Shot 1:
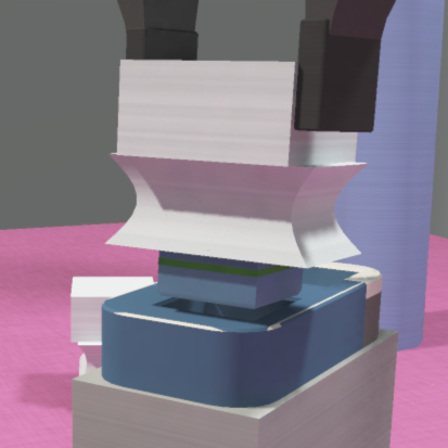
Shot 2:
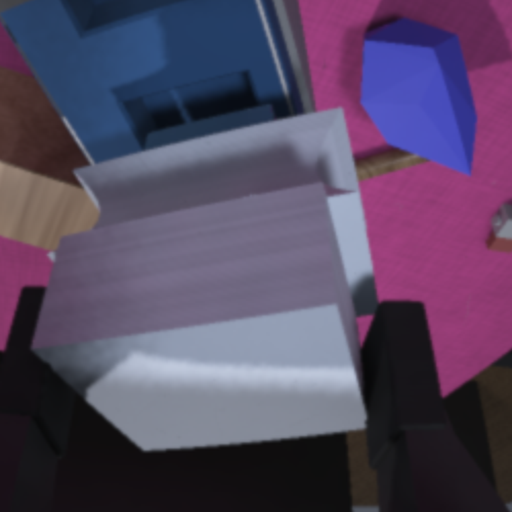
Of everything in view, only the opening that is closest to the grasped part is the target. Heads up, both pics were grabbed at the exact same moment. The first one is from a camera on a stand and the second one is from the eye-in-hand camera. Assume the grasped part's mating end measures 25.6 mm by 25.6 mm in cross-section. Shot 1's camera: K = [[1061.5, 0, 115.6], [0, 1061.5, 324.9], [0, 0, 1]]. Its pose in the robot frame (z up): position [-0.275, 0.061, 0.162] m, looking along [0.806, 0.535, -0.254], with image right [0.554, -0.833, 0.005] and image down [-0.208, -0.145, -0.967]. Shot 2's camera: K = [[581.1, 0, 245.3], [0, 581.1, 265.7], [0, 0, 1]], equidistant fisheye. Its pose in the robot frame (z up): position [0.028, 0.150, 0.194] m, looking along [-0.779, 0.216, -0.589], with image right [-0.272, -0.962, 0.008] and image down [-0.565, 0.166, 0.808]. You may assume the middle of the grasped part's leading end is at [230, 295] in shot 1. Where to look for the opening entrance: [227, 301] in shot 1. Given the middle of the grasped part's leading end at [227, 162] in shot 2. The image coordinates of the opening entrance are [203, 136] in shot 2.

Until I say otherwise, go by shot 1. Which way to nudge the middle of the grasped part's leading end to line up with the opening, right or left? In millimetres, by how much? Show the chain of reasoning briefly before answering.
Tip at [230, 295], opening at [227, 301]
Gap along the axis ≈ 3.2 mm
Pushed straight in, it lands at [229, 308]
Its miss has a component of 2.0 px right
Scale that way ≈ 4.12 px/mm
Offset = 2.0 / 4.12 = 0.5 mm
So: 0.5 mm left

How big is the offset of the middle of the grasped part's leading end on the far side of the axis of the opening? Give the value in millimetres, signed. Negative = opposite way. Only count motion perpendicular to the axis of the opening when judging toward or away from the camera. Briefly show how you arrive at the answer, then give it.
Shot 1: tip at [230, 295], opening at [227, 301]
Shot 2: tip at [227, 162], opening at [203, 136]
Let g be the gap along the axis, d the offset away from shot 1's camera, and s the offset to the right in shot 1
s ≈ 0.5 mm
In shot 1 it looks 1.6 mm out along the axis: 0.97 g + 0.23 d = 1.6
In shot 2 it looks 5.5 mm across the axis (right is positive): -0.75 d + 0.66 s = 5.5
Solving: g = 3.3 mm, d = -6.9 mm
So: -6.9

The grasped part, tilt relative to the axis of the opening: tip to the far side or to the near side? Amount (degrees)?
3° to the near side

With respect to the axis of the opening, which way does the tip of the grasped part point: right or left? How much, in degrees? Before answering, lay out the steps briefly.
Tip at [230, 295]
50 mm back along its center line: [242, 81]
If it were straight, that would be at [237, 81]
The difference has a component of 5.5 px right
At about 4.39 px/mm, that's 5.5 / 4.39 = 1.3 mm
Its tail end leans asin(1.3 / 50) = 1° that way, so its tip points left
So: 1° left

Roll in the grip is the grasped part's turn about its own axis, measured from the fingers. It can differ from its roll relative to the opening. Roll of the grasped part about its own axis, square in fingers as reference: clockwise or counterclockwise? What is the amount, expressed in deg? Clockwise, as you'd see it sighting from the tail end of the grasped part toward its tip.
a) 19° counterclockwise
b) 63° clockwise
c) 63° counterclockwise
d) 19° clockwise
a
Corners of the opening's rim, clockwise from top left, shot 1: [155, 304], [207, 285], [298, 298], [251, 319]
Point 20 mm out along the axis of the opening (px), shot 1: [230, 221]
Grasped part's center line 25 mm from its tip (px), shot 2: [223, 252]
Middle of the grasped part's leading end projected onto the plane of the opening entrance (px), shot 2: [227, 152]

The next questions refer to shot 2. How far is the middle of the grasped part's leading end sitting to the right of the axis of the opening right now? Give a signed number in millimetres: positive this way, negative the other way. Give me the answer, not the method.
5.3
